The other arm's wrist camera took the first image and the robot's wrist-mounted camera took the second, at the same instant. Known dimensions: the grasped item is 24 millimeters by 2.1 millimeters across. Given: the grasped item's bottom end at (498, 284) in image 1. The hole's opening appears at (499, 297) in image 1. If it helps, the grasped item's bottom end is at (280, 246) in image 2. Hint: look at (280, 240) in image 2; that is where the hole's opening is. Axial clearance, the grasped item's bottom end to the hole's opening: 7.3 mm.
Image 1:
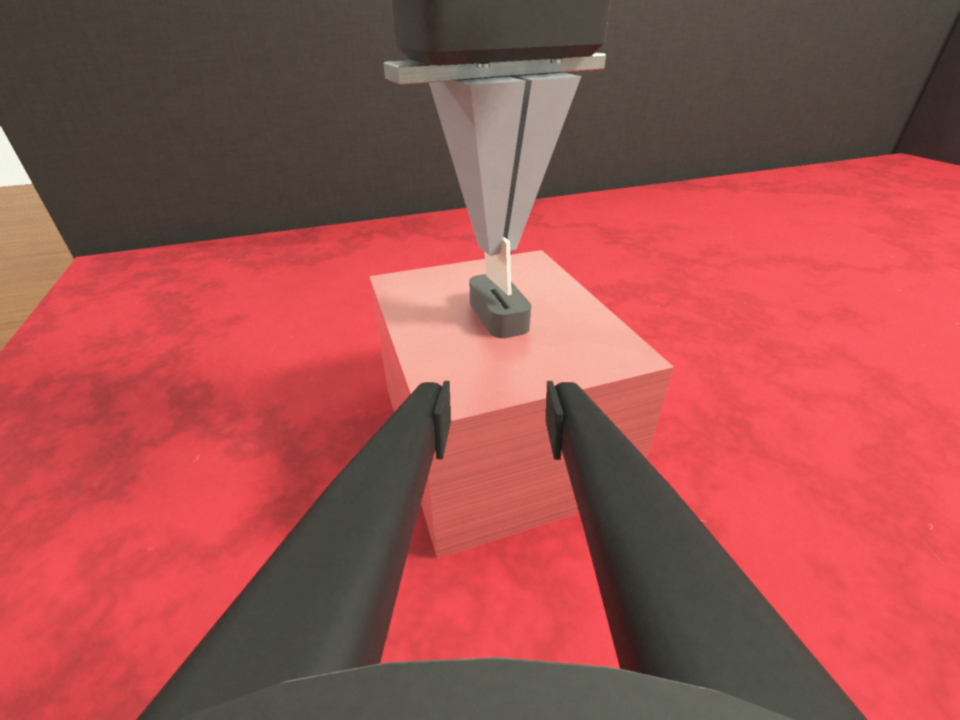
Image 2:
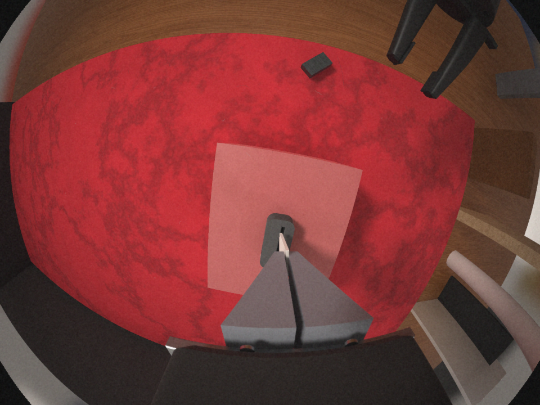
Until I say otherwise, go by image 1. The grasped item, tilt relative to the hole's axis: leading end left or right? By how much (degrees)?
right, 3.3°
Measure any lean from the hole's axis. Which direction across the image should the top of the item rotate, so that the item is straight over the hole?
Right
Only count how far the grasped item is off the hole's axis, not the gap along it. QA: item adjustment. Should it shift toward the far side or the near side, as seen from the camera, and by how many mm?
Near side, 1.6 mm
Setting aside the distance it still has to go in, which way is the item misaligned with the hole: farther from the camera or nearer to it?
Farther
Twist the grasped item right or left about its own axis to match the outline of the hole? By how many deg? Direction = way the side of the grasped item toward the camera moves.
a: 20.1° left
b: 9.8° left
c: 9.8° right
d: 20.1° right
b
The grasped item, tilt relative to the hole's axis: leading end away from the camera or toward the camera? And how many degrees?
away, 6.6°
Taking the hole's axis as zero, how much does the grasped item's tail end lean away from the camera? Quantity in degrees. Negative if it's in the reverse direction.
-6.6
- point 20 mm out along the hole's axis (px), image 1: (499, 265)
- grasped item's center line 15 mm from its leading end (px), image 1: (497, 261)
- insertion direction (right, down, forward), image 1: [0.01, 0.81, 0.59]
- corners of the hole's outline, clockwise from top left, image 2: (281, 227), (285, 227), (279, 252), (276, 252)
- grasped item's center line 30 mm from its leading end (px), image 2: (286, 264)
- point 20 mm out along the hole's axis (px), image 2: (281, 252)
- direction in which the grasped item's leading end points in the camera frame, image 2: [-0.09, -0.21, 0.97]
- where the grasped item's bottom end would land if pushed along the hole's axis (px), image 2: (280, 242)
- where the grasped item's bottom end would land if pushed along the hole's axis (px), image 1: (498, 296)
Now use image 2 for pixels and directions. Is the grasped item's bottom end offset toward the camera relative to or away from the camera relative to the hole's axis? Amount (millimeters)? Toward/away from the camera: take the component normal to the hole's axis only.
away, 1.7 mm
